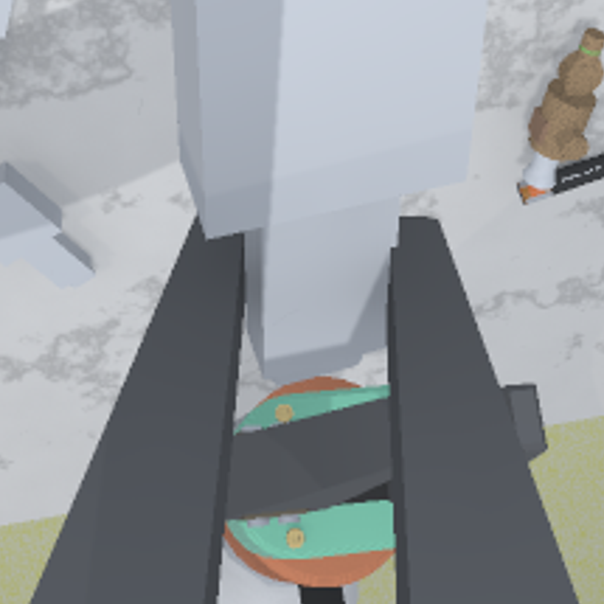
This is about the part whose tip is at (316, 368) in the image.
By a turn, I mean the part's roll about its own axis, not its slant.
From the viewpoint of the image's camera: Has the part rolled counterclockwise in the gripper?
Yes
